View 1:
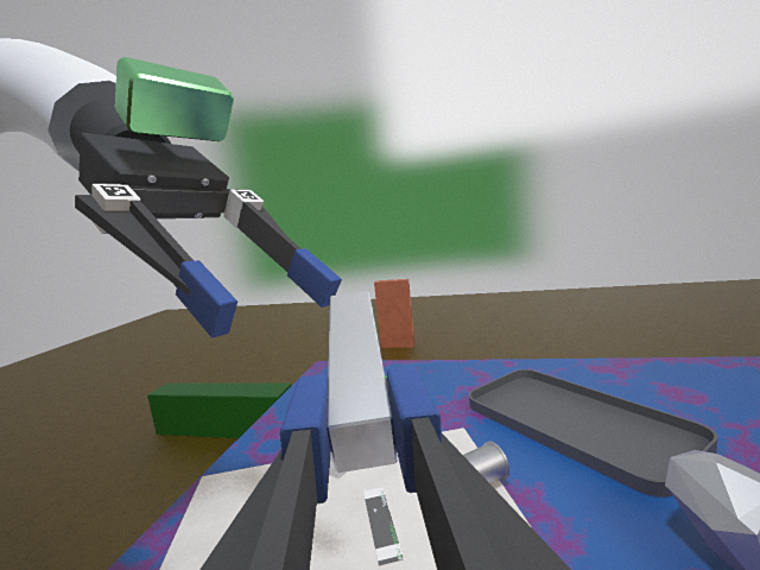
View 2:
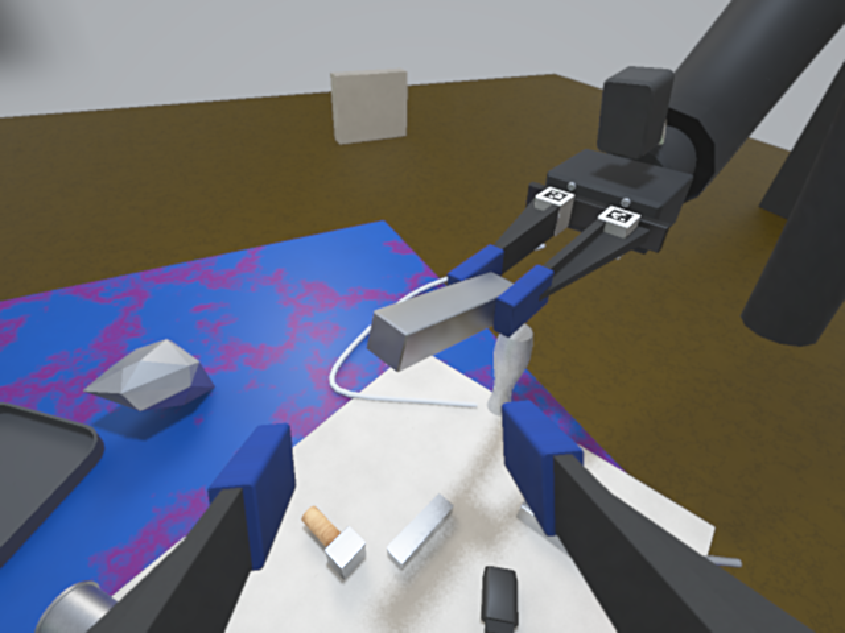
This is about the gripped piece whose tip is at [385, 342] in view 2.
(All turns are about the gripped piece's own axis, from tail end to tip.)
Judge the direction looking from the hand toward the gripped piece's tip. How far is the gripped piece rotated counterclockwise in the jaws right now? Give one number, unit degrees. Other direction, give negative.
4
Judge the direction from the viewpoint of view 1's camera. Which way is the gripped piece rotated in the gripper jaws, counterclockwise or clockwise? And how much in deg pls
Counterclockwise, 4°
